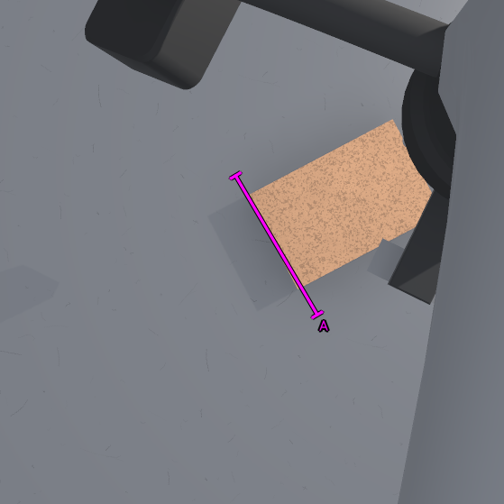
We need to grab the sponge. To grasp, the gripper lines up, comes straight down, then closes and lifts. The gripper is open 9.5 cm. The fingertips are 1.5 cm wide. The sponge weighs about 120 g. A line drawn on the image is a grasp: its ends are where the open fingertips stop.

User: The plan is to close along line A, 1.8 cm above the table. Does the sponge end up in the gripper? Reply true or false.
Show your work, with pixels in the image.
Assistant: Open fingertips: [235, 175] and [317, 314]
Way in: clear.
The fingers overlap it by 0.9 cm from their tips.
Width at the pads: 6.1 cm
Once gripped, the pads press on it head-on.
Weight: about 120 g
Center of mass: [344, 205], 4.5 cm horizontally from the middle of where it's gripped
The pads can hold that.
Answer: true
